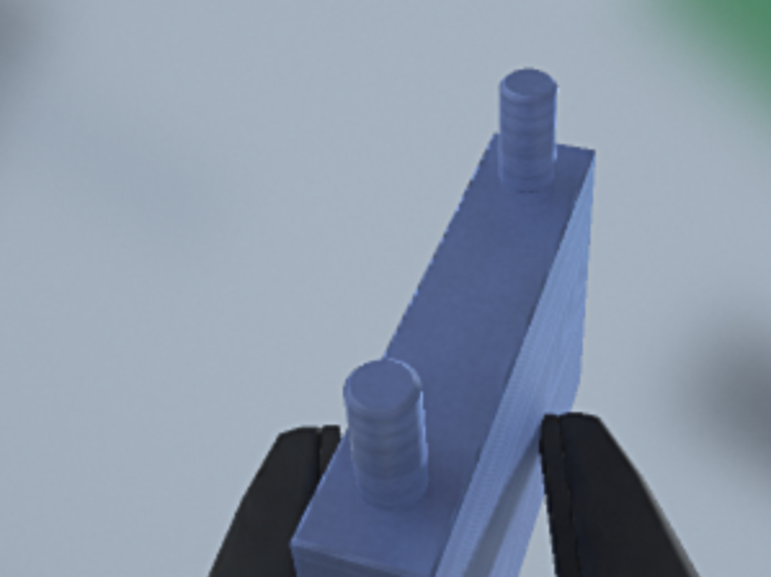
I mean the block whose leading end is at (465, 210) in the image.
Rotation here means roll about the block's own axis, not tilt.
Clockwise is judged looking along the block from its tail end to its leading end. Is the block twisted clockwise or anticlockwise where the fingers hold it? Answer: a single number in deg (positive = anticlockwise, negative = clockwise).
21.1

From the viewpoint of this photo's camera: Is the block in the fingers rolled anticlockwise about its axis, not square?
No

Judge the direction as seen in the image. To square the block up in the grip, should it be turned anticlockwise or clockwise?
Anticlockwise
